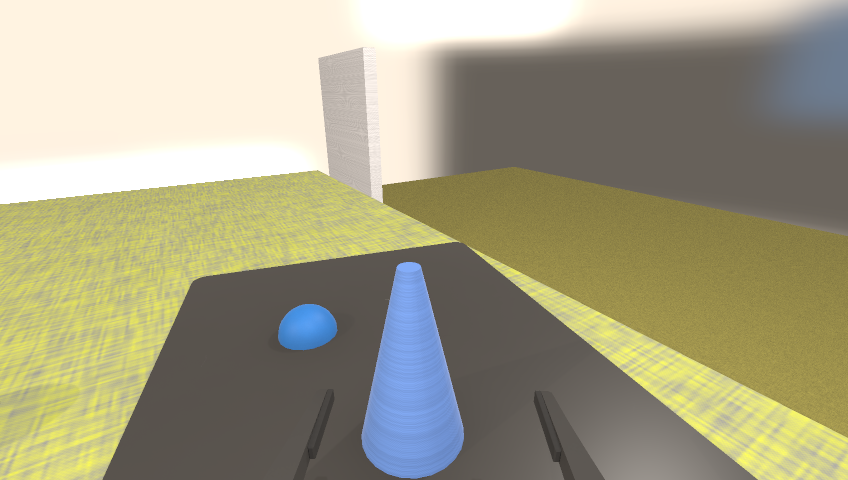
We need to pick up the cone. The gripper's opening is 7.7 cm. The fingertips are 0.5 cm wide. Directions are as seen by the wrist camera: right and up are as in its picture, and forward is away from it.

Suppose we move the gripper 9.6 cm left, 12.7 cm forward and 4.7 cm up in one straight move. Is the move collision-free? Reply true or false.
false
